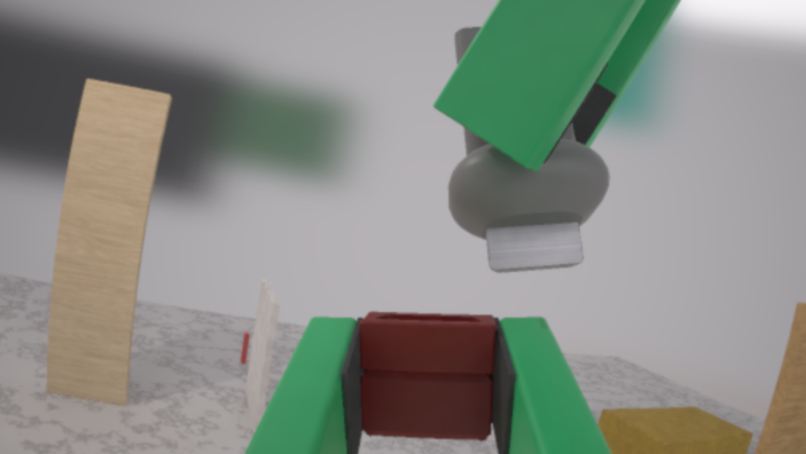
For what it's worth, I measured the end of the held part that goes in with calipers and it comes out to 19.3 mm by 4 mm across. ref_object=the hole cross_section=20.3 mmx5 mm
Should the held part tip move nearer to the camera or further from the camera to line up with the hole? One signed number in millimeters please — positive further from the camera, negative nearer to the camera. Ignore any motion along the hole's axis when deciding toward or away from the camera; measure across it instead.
-5.9
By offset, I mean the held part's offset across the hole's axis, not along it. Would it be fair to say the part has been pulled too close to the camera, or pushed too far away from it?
pushed
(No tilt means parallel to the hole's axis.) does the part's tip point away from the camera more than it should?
no
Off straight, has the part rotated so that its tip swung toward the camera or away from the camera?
Toward the camera
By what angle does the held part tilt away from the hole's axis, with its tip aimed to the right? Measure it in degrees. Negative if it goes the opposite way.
6
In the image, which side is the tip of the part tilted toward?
Right
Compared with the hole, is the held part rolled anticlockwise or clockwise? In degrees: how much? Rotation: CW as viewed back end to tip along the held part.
anticlockwise, 3°
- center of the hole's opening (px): [428, 318]
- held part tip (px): [536, 268]
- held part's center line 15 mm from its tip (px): [527, 197]
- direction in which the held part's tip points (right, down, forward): [0.06, 0.96, -0.28]
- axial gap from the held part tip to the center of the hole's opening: 9.5 mm
